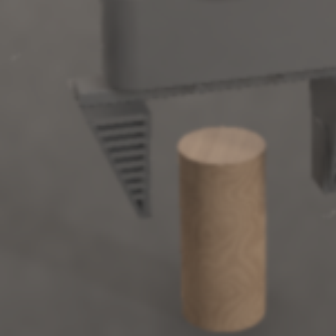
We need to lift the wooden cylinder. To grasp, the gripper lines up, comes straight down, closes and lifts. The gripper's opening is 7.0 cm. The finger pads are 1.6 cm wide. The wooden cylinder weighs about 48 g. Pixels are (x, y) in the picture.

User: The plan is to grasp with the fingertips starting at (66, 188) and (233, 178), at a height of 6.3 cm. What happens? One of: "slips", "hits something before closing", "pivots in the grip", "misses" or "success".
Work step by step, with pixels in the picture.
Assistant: Way in: a finger hits the wooden cylinder at (234, 135).
Answer: hits something before closing
